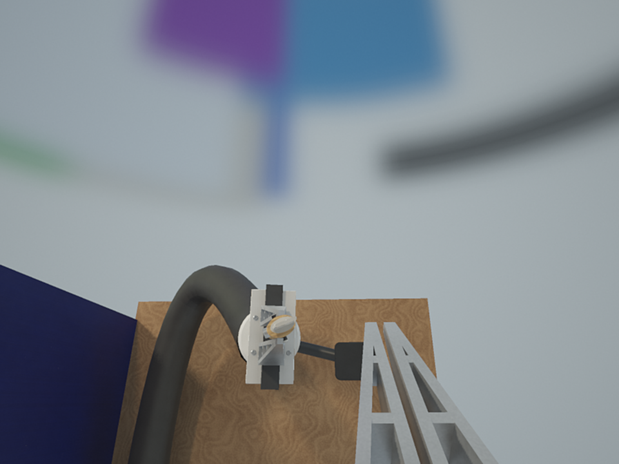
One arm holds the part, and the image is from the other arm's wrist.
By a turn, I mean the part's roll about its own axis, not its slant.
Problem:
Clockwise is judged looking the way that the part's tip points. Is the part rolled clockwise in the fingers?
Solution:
Yes
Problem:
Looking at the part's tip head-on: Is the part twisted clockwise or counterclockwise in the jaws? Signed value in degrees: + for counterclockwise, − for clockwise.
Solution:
+22.9
